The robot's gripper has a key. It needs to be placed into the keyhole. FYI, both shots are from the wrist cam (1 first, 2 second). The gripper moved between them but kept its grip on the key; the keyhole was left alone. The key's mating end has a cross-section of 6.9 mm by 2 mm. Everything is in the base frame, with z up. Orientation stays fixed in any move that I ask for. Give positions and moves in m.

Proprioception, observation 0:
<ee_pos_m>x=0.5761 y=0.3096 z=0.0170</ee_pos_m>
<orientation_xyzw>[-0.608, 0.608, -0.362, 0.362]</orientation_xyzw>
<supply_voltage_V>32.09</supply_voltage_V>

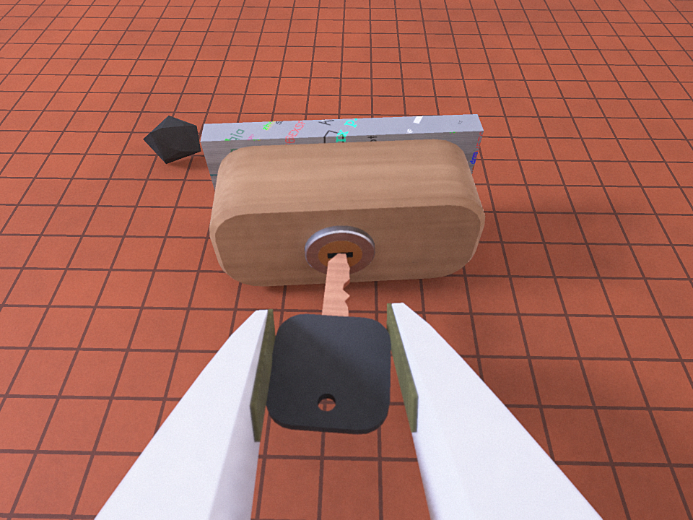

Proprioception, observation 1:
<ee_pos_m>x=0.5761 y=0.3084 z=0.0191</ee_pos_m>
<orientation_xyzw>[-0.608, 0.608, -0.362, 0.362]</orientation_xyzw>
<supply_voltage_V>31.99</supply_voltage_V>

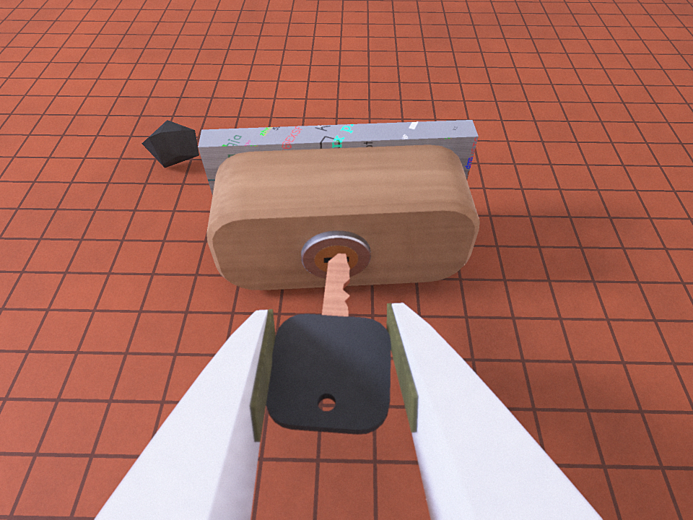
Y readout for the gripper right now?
0.3084
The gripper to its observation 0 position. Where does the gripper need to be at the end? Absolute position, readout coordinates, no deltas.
x=0.5761 y=0.3096 z=0.0170
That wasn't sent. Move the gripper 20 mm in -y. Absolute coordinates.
x=0.5761 y=0.2884 z=0.0191
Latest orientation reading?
[-0.608, 0.608, -0.362, 0.362]
